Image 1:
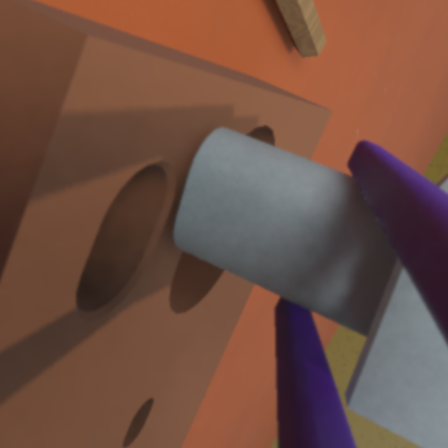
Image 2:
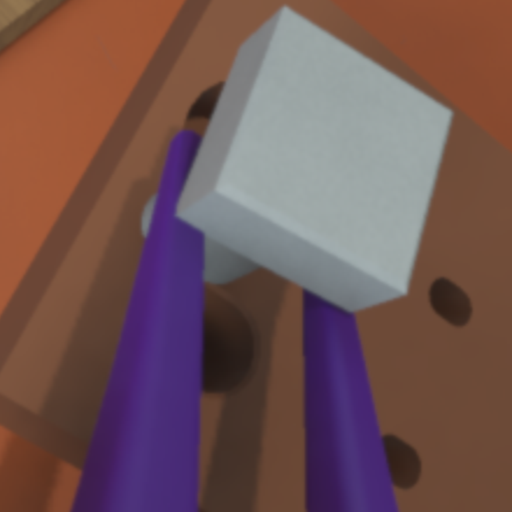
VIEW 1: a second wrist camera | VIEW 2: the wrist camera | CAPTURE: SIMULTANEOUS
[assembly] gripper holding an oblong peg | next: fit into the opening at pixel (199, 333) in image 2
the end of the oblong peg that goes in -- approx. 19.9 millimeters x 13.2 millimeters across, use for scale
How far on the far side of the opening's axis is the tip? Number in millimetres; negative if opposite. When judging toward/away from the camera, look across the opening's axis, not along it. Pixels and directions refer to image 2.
+5
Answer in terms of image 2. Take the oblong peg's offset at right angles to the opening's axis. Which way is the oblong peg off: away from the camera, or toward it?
away
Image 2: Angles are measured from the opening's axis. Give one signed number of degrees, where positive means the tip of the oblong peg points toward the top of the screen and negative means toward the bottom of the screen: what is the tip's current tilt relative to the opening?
-3
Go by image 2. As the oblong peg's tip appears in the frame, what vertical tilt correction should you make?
Tip tilted up
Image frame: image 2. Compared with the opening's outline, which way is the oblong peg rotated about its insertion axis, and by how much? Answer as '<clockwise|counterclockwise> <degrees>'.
counterclockwise 5
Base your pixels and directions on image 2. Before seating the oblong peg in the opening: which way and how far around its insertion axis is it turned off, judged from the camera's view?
counterclockwise 5°
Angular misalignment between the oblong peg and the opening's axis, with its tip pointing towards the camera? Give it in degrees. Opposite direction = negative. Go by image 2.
-3
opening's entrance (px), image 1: (128,242)
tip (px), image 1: (203,189)
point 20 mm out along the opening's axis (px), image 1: (252,315)
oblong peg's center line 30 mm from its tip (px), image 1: (392,269)
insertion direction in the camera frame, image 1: [-0.83, -0.43, 0.35]
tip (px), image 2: (197,235)
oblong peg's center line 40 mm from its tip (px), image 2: (325,159)
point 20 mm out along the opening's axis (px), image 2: (264,316)
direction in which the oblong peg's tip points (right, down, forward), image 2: [-0.46, 0.27, 0.84]
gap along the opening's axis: 2 mm
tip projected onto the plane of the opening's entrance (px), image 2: (192,237)
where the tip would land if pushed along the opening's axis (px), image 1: (194,184)
